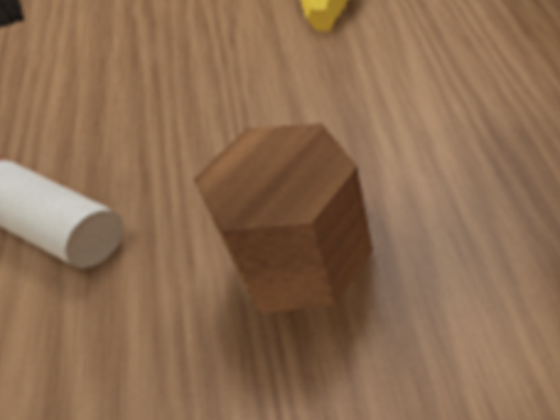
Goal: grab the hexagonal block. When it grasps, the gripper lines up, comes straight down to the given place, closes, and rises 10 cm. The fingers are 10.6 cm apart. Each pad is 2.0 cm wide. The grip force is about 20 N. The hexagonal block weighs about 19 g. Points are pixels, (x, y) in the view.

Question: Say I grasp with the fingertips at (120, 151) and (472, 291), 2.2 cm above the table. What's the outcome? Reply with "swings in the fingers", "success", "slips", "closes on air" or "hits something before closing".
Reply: success
